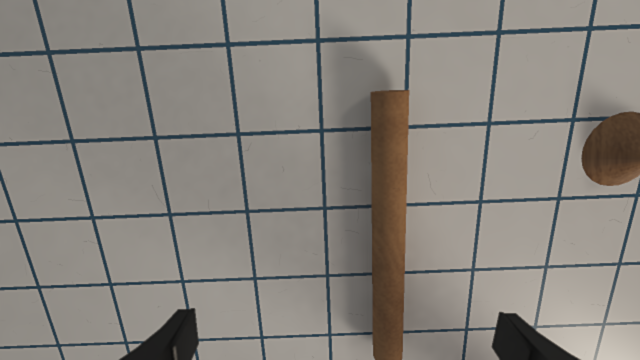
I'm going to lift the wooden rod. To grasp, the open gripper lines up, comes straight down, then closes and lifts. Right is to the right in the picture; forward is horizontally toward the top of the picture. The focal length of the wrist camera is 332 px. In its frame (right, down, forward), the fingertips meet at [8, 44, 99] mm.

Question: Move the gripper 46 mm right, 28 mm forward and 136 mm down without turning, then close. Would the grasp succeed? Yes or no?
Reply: Yes
